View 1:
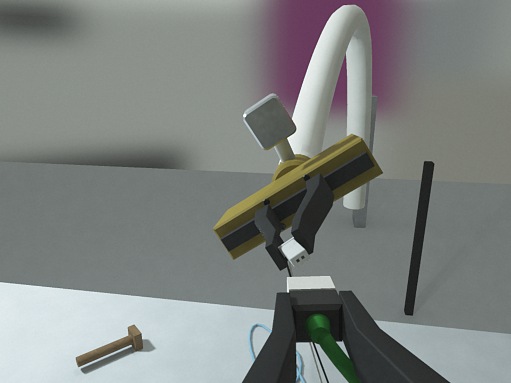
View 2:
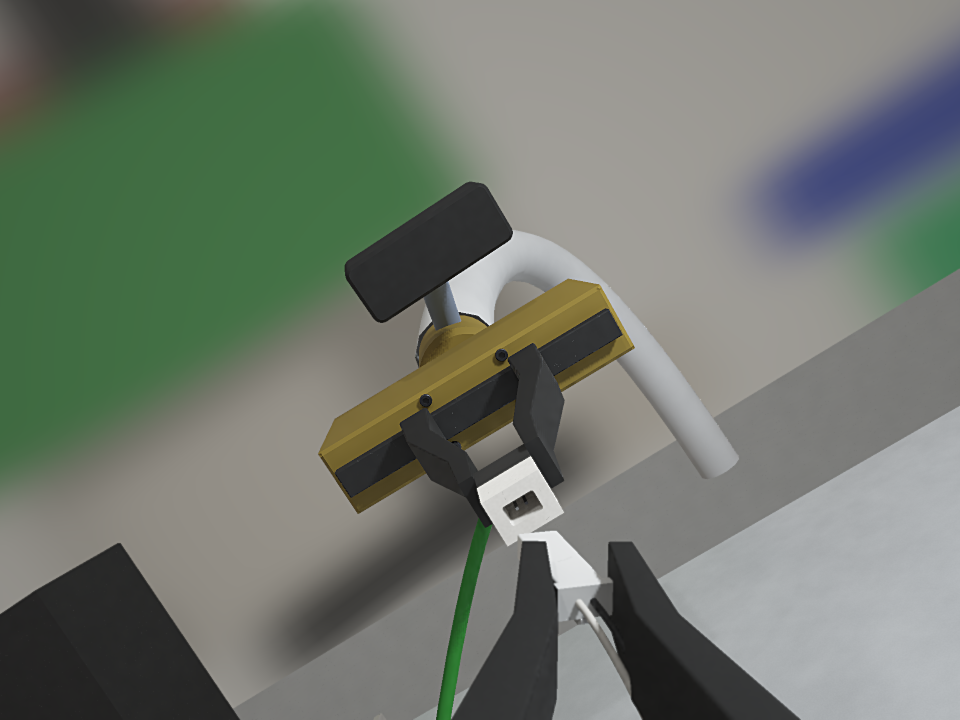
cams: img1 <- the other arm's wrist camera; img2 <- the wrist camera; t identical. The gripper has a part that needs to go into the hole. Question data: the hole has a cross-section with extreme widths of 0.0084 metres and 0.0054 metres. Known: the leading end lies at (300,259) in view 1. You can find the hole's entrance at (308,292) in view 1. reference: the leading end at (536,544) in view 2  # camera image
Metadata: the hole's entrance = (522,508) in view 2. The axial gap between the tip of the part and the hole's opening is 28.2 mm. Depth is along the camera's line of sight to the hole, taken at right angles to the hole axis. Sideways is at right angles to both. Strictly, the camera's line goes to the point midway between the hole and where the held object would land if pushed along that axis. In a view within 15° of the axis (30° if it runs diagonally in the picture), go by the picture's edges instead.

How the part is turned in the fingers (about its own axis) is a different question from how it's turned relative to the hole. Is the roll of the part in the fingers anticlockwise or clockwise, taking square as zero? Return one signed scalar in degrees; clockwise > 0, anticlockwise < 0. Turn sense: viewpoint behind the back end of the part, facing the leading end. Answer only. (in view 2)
0
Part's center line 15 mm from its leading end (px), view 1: (292,251)
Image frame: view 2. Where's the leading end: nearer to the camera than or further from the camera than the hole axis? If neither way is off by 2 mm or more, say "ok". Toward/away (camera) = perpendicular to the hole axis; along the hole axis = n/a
Nearer
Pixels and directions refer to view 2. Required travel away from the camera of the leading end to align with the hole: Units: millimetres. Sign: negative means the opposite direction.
+3
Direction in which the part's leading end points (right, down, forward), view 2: [-0.24, -0.13, 0.96]
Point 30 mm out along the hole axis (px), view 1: (300,264)
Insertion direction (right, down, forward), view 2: [-0.08, -0.15, 0.99]
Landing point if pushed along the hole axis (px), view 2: (516,496)
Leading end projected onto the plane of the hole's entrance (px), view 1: (307,284)
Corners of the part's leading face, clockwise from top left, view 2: (516,533), (556,529), (556,554), (516,558)
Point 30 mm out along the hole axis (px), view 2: (545,562)
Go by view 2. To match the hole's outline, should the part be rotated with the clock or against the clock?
against
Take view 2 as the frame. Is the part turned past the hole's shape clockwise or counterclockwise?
clockwise
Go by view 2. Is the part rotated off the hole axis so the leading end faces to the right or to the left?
Left
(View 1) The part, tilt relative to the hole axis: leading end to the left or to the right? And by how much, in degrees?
9° right
